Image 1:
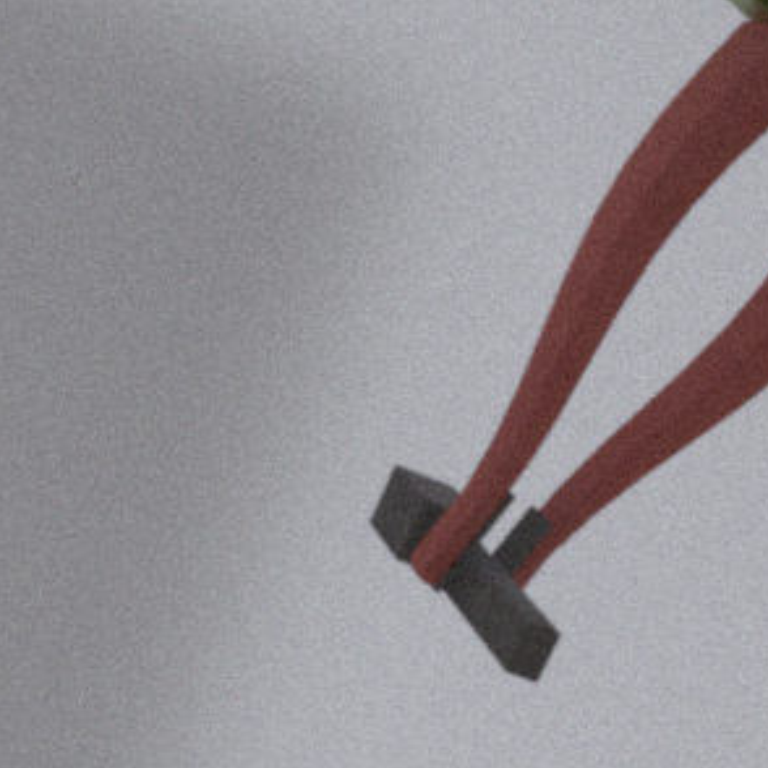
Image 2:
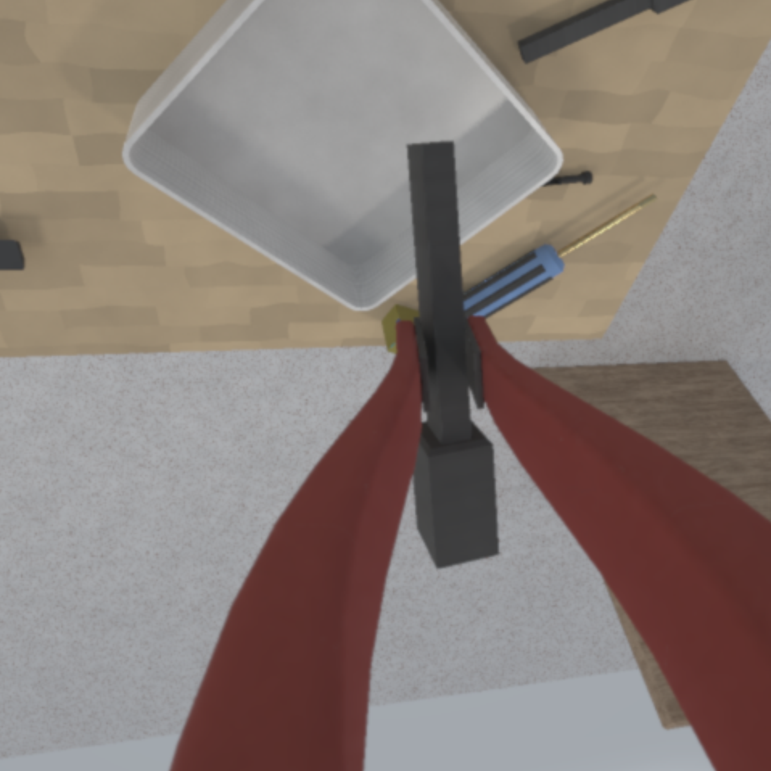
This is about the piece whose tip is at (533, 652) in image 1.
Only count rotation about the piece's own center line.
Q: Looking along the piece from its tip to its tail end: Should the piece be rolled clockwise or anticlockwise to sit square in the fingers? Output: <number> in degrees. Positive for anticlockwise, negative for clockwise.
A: -14
